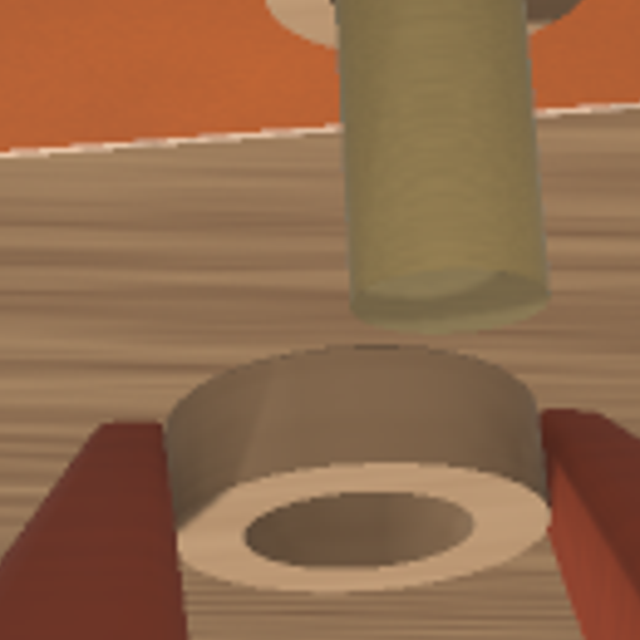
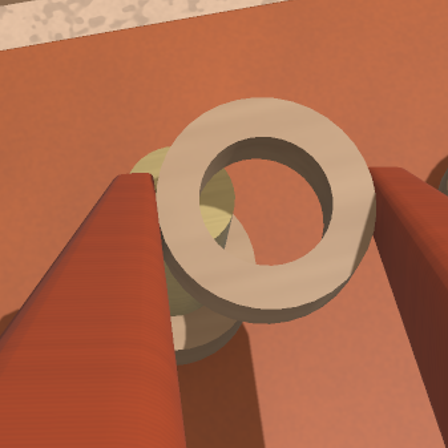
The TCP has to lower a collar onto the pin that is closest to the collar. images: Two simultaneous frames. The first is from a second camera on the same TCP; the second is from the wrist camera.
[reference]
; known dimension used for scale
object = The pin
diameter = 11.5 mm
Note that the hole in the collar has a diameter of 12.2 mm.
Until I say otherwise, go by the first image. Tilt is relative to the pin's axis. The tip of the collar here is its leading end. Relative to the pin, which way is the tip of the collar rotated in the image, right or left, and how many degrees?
Left, 2 degrees

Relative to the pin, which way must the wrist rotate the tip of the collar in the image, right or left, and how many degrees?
Right, 2 degrees

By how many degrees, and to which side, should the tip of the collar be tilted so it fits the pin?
2° to the right

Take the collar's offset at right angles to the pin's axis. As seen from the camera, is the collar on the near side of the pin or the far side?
near

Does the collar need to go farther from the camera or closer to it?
Farther from the camera, by 7.0 mm.

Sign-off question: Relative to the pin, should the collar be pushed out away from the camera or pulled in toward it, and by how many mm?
Out away from the camera, 7.0 mm

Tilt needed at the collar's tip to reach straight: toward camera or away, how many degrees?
Toward, 6°

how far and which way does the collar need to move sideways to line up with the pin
6.0 mm right
